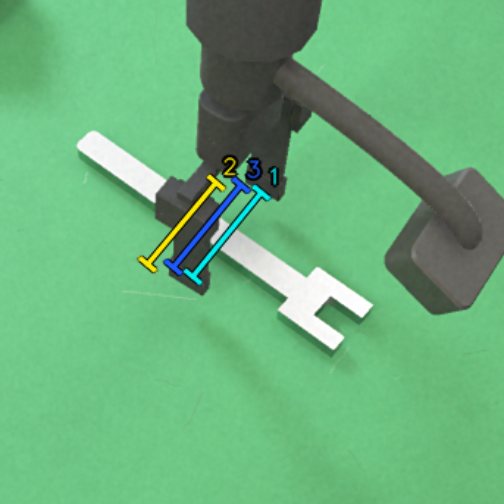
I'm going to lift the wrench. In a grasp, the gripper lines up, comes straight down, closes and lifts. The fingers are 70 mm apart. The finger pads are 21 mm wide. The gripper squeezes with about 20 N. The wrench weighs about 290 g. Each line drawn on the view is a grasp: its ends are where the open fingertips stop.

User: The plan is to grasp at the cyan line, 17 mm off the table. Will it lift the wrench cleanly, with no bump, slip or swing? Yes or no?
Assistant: No
